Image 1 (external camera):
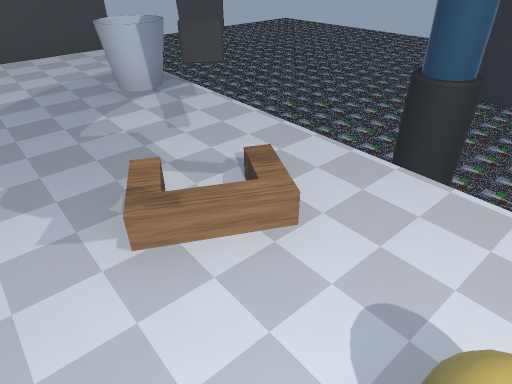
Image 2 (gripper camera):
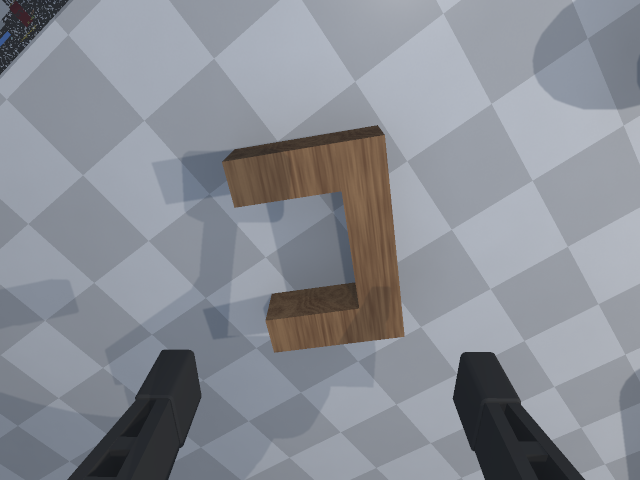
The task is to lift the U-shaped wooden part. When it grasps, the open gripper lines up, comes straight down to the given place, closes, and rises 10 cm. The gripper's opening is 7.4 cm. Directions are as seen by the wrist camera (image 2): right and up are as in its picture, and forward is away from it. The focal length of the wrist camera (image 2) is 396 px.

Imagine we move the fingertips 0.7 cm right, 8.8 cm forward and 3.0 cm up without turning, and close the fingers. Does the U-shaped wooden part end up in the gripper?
Yes.

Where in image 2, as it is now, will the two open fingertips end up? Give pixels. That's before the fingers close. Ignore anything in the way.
[265, 257] and [410, 258]

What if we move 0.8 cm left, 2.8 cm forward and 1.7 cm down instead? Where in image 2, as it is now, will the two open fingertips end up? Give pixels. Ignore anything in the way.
[201, 394] and [407, 397]

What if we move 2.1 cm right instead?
[271, 374] and [530, 376]

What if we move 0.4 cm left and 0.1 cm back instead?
[181, 376] and [442, 379]

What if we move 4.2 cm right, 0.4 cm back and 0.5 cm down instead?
[342, 394] and [610, 397]

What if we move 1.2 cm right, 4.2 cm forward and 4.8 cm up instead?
[262, 217] and [450, 218]

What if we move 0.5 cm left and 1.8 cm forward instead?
[199, 355] and [421, 357]

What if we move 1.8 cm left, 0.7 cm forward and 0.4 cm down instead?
[147, 378] and [388, 380]

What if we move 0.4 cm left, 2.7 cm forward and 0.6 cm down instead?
[210, 364] and [417, 366]
